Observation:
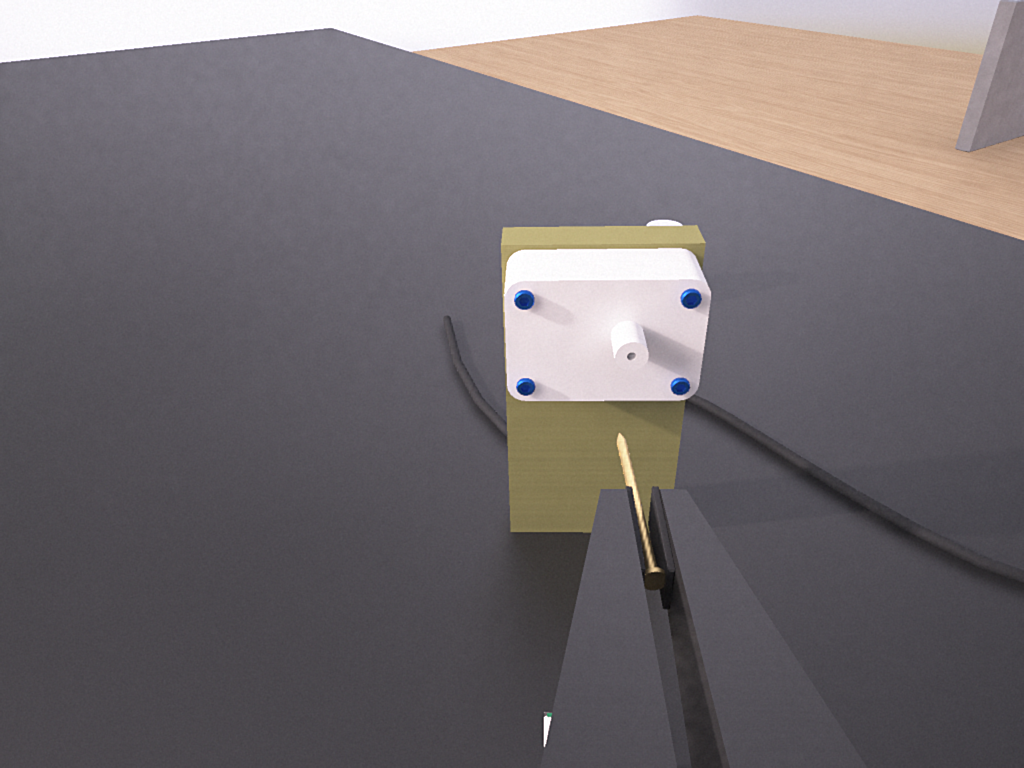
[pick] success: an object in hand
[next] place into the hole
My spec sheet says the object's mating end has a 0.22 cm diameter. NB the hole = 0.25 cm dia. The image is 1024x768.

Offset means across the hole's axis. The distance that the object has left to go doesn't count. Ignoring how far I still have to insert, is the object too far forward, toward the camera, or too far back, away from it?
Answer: It's too far forward.
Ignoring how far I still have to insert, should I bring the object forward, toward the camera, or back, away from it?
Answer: I should bring it back.
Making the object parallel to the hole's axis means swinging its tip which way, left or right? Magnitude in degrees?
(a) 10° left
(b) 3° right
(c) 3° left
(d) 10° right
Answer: b
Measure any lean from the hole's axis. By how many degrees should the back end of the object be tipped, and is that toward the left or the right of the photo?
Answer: 3°, toward the left.
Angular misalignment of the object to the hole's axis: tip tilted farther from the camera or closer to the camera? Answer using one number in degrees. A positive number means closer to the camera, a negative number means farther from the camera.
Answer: -1
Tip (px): x=619, y=433
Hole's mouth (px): x=631, y=356
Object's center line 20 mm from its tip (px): x=632, y=490
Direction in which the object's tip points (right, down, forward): [-0.01, -0.53, 0.85]
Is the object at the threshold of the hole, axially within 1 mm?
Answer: No
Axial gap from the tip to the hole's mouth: 34 mm
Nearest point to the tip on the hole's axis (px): x=647, y=434
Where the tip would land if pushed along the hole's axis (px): x=607, y=355
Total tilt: 3°
